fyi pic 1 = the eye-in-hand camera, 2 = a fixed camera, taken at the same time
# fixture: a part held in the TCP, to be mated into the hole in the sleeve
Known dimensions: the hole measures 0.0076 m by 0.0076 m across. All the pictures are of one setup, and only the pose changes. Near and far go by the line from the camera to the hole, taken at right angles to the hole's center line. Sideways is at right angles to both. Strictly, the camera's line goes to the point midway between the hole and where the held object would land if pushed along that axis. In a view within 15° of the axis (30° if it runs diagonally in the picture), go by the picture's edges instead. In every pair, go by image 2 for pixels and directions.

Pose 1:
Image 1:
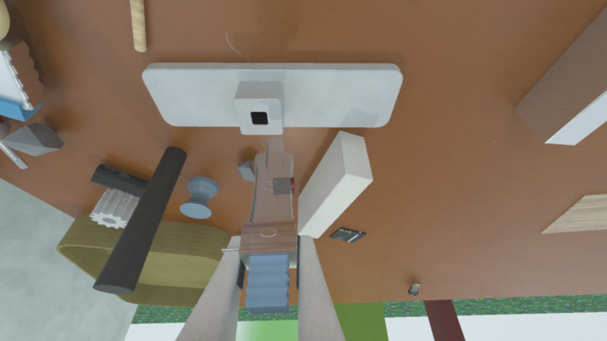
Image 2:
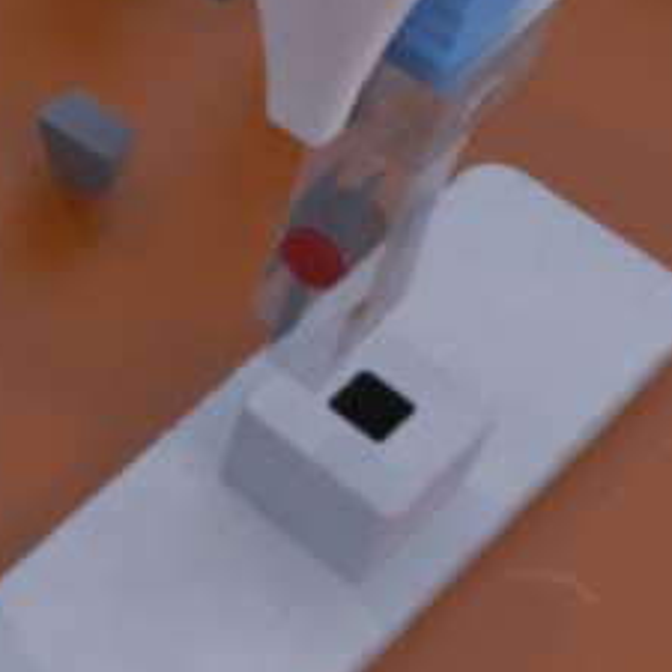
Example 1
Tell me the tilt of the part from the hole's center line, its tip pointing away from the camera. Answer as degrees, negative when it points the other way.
+2
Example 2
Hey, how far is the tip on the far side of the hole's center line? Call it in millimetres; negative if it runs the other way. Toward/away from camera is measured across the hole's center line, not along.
-5.7
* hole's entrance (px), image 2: [371, 405]

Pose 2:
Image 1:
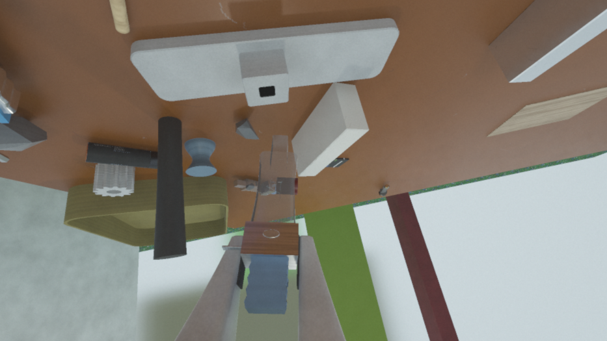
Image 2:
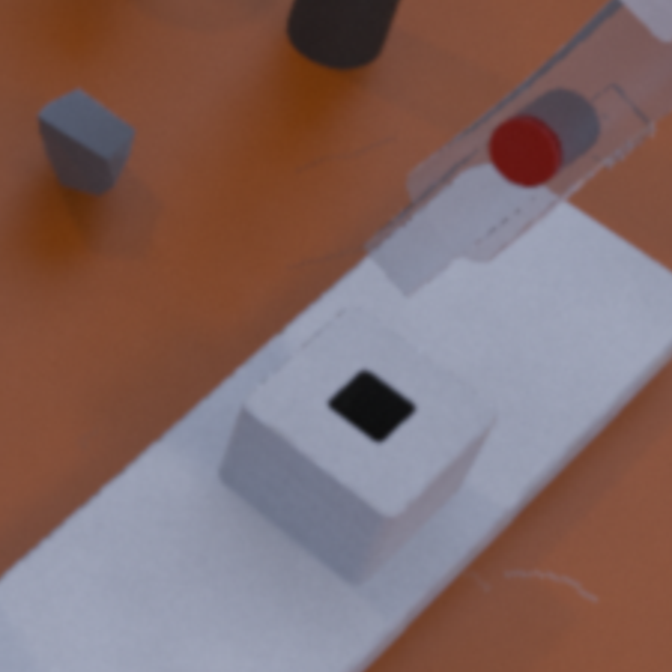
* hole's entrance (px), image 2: [371, 405]
